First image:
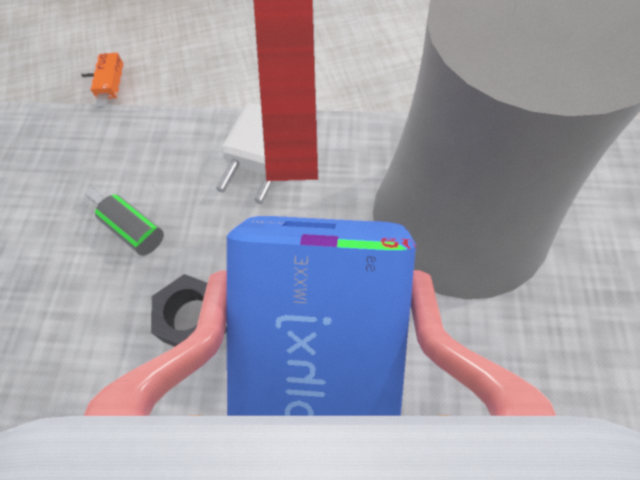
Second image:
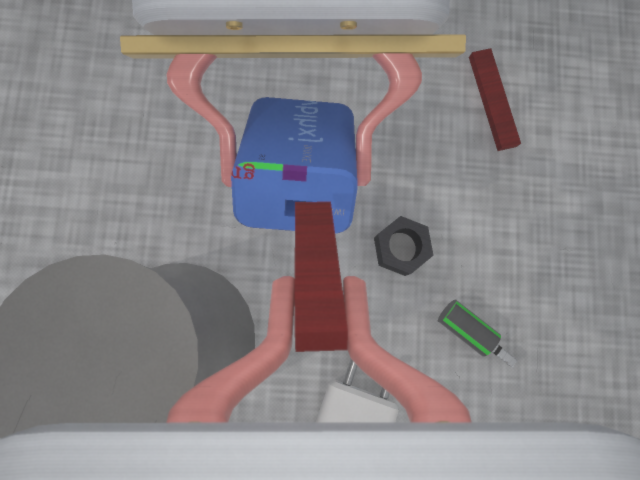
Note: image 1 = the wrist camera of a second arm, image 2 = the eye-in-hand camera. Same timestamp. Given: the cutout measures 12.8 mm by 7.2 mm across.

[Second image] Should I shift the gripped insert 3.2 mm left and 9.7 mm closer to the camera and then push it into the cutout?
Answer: Not yet. That move goes the wrong way. Swing the gripped insert's back end 3° left and 9° farther from the camera, pivoting on its tip. Roll it 4° clockwise, as seen from its back end. Shift the gripped insert 3.2 mm left and 9.7 mm farther from the camera. Then guide it straight in.

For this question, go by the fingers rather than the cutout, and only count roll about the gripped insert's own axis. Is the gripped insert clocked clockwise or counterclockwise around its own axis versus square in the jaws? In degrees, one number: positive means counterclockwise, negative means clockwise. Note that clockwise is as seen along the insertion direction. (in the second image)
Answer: 0

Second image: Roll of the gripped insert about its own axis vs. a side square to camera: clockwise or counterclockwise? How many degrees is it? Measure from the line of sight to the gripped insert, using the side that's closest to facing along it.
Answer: Clockwise, 3°
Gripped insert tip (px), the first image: (292, 177)
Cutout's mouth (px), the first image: (309, 224)
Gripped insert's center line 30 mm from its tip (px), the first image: (285, 28)
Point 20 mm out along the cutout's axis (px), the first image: (312, 141)
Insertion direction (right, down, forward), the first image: [-0.04, 0.98, 0.21]
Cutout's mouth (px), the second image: (303, 209)
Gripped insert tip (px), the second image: (312, 209)
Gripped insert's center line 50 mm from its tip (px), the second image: (319, 319)
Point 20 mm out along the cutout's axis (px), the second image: (299, 248)
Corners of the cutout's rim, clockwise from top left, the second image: (285, 199), (322, 202), (320, 218), (284, 215)
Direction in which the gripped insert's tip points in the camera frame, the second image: [-0.04, -0.55, 0.84]
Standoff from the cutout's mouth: 12.1 mm
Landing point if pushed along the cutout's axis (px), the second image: (314, 187)
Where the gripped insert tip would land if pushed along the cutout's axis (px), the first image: (291, 231)

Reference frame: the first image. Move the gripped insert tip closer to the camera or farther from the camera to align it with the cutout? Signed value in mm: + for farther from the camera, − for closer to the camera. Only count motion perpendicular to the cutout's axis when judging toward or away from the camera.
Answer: 9.3

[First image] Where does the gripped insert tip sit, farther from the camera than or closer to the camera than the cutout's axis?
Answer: Closer
